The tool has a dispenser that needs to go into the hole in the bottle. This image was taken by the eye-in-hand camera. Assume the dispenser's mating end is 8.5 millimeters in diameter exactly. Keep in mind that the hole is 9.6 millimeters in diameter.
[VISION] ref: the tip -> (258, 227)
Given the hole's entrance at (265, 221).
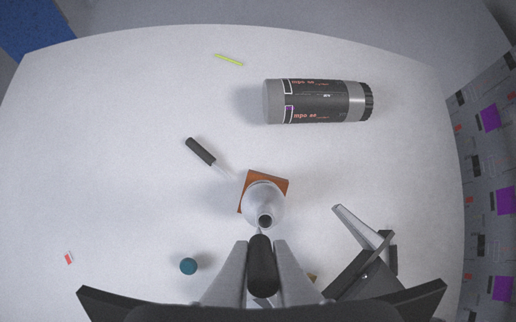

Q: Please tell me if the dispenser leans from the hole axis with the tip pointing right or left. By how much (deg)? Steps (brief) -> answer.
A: Tip at (258, 227)
50 mm back along its center line: (261, 263)
If it were straight, that would be at (257, 260)
The difference has a component of 3.4 px right
At about 2.35 px/mm, that's 3.4 / 2.35 = 1.4 mm
Its back end leans asin(1.4 / 50) = 2° that way, so its tip points left
Answer: 2 deg left
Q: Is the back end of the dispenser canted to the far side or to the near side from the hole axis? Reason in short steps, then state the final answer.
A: Tip at (258, 227)
50 mm back along its center line: (261, 263)
If it were straight, that would be at (257, 260)
The difference has a component of 2.9 px to the far side
At about 2.06 px/mm, that's 2.9 / 2.06 = 1.4 mm
Its back end leans asin(1.4 / 50) = 2° that way, so its tip points to the near side
Answer: Far side
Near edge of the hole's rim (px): (265, 214)
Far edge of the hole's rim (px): (265, 228)
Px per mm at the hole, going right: 1.5
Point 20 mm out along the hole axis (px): (266, 229)
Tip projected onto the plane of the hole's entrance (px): (258, 224)
